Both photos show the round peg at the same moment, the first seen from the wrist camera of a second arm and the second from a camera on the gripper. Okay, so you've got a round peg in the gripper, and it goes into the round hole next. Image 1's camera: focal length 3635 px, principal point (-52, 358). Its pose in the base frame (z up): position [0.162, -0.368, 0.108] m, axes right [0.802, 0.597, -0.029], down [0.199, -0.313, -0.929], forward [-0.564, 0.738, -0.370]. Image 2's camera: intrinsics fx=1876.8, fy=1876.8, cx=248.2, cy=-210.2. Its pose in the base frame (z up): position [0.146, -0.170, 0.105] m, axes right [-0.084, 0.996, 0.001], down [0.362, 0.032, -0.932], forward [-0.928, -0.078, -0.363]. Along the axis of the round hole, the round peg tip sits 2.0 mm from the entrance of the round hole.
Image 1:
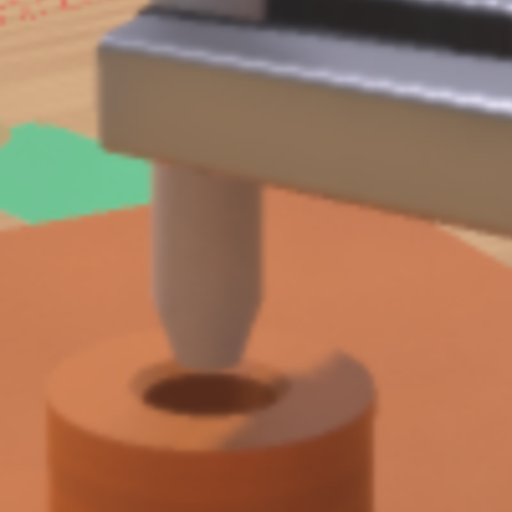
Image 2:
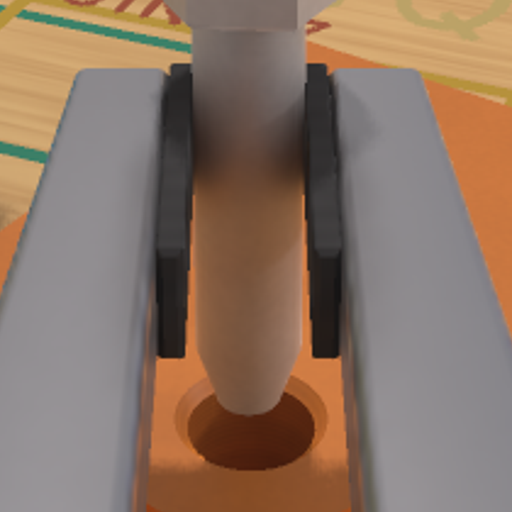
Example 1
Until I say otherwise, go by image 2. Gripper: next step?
It's lined up and straight, so slide it straight in.
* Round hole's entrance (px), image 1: (209, 385)
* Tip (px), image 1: (208, 358)
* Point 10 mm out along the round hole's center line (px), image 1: (209, 244)
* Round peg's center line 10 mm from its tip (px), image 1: (207, 216)
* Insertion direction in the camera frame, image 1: [0.03, 0.93, 0.37]
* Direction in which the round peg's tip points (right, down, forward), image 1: [0.03, 0.93, 0.37]
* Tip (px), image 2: (248, 393)
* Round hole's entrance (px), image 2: (251, 417)
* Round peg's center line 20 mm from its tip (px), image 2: (248, 146)
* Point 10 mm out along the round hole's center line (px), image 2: (251, 298)
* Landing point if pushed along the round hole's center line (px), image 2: (248, 417)
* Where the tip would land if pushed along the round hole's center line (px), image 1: (208, 386)
